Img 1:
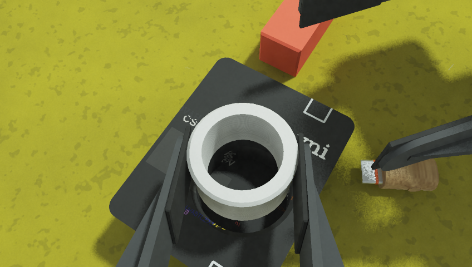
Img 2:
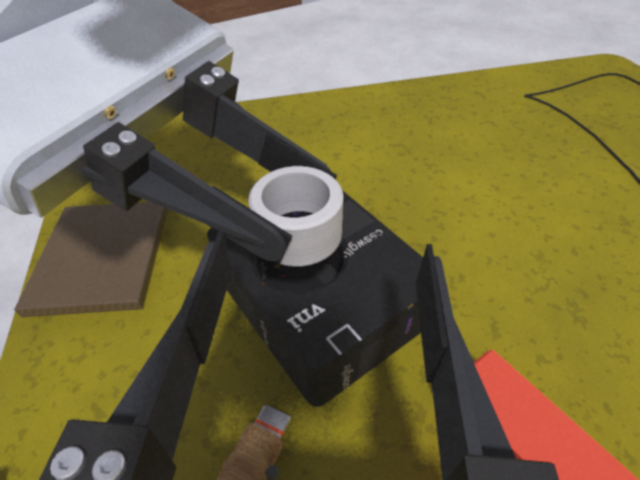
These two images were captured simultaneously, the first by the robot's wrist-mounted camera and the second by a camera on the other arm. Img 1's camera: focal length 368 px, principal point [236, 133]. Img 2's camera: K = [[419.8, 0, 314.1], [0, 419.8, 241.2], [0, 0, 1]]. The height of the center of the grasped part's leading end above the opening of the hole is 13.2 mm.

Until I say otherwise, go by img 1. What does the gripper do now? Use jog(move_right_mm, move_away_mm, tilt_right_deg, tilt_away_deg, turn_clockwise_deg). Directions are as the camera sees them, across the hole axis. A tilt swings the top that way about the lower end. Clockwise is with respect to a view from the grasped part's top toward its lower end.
jog(0.4, 0.0, 0, 0, 0)
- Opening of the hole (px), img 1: [243, 182]
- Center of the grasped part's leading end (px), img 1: [242, 171]
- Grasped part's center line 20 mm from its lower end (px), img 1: [242, 152]
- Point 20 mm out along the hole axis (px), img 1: [243, 166]
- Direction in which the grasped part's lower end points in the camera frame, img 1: [0.02, 0.42, 0.91]
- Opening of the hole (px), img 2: [299, 253]
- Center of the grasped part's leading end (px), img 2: [298, 232]
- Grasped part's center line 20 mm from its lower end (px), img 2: [296, 197]
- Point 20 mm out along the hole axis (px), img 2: [297, 222]
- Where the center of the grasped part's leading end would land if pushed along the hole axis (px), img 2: [299, 252]
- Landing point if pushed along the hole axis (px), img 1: [242, 182]

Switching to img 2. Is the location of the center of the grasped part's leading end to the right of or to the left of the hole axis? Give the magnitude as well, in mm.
0 mm
